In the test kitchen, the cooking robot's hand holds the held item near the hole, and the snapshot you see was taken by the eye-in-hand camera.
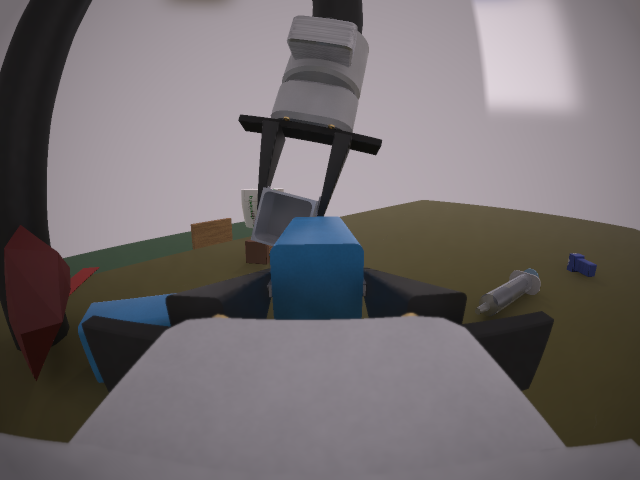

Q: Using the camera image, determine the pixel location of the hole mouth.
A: (282,220)
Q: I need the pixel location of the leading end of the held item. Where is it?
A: (317,241)
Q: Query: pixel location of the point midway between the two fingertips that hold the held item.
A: (317,273)
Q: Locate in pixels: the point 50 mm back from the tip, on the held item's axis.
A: (317,262)
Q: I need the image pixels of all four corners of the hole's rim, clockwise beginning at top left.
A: (265,190), (313,202), (300,251), (253,238)
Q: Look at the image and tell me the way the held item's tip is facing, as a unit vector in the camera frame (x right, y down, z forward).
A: [-0.01, -0.19, 0.98]
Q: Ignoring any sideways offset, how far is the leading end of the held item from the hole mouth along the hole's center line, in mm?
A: Unclear from nearly end-on: probably 0 to 19 mm. A side view would settle it.
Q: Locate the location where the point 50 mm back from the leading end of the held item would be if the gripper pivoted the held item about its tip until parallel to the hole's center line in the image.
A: (310,254)
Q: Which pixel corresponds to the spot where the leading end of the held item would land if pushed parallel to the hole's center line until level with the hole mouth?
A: (317,241)
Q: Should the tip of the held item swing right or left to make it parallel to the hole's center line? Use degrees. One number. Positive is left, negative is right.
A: -4
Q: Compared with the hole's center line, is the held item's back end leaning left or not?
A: No
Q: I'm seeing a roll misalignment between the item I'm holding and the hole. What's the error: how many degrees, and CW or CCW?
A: 16° CCW
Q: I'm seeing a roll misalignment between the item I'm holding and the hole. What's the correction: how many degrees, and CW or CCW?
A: 16° CW
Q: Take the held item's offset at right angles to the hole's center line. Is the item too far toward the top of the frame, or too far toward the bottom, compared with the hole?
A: Too far toward the bottom
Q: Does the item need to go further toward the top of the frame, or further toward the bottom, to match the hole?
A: Further toward the top
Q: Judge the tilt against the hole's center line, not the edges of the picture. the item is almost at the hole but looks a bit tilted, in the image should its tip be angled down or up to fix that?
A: its tip should be angled down.
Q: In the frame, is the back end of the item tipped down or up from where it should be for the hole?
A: down
